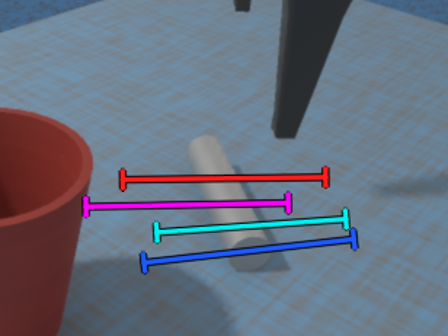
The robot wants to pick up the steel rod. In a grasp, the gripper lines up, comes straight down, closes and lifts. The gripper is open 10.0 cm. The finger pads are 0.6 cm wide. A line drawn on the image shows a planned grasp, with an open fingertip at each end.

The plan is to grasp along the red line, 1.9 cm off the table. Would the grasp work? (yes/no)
no
